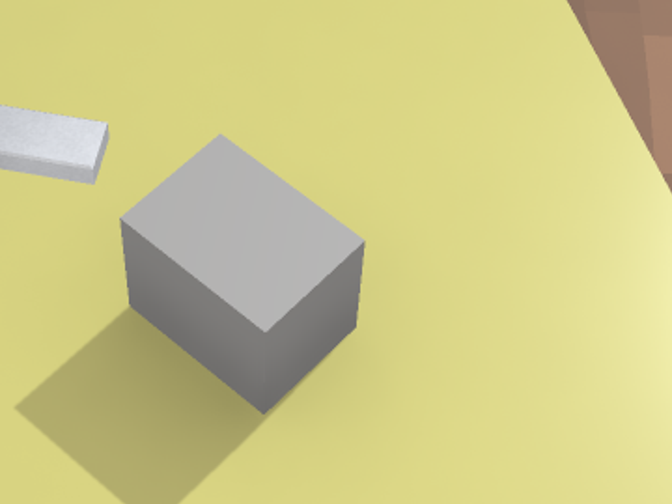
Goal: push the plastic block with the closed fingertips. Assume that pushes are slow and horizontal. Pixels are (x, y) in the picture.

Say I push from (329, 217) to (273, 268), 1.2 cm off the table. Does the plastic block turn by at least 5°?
No
